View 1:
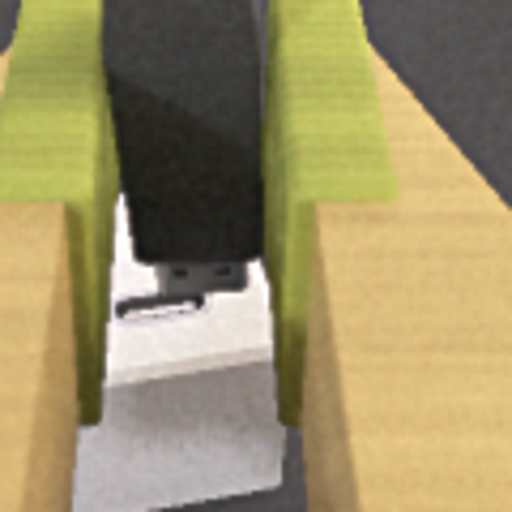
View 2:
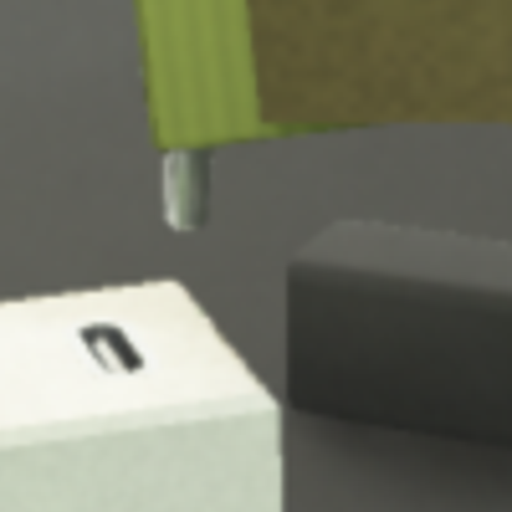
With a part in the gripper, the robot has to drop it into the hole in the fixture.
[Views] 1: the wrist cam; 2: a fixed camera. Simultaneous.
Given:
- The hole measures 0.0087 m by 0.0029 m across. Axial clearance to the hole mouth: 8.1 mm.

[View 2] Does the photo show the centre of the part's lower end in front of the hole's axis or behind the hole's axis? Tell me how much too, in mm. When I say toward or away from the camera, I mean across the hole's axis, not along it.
behind, 4.0 mm
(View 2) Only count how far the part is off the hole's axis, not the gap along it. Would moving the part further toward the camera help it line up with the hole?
Yes
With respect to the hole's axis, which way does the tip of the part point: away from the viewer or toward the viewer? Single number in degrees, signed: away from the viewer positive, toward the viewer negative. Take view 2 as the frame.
4
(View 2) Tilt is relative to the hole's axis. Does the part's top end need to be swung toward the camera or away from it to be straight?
The top end needs to be swung away from the camera.
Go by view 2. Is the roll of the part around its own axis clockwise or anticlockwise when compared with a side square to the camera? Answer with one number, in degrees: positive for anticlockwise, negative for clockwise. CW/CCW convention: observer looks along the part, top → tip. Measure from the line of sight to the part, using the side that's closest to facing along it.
5
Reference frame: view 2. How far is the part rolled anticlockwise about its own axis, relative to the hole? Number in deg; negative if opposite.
-13
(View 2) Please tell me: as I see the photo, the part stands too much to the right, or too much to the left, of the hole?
Too much to the right
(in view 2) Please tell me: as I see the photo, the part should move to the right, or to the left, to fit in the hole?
To the left
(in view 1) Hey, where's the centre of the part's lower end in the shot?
(203, 283)
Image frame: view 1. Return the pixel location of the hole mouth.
(159, 305)
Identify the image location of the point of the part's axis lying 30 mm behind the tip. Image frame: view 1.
(180, 28)
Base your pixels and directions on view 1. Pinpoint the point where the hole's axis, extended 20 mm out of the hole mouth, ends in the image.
(161, 140)
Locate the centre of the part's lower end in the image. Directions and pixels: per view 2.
(183, 203)
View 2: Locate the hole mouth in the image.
(111, 348)
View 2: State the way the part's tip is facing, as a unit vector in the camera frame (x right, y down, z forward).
[-0.11, 0.87, 0.48]
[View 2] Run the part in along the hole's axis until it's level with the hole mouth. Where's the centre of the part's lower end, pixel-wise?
(187, 322)
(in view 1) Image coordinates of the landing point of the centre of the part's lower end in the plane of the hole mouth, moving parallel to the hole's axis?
(200, 346)
